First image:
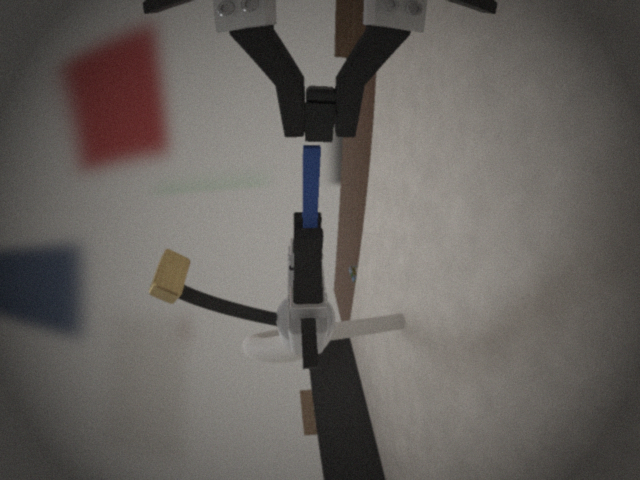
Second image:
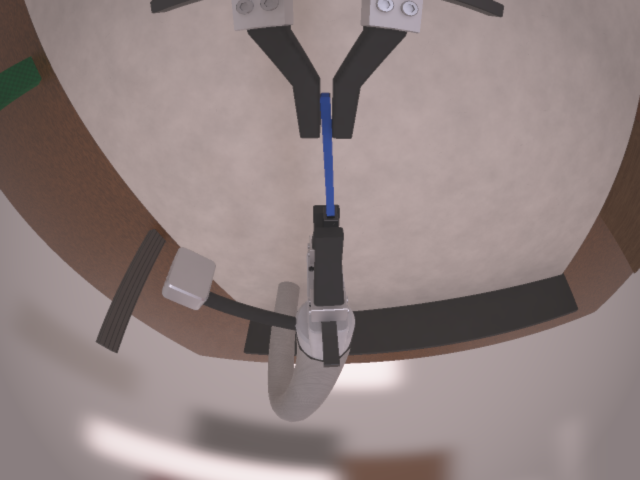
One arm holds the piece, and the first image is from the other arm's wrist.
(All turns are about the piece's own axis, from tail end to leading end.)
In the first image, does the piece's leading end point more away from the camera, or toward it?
Toward
